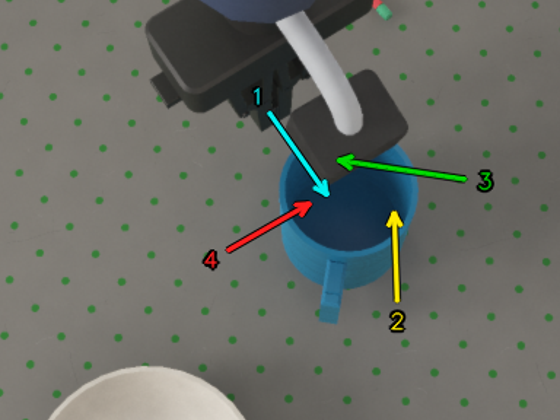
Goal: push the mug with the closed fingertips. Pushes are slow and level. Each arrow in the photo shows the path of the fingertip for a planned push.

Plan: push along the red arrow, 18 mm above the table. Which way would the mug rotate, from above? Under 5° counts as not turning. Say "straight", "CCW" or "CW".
CW
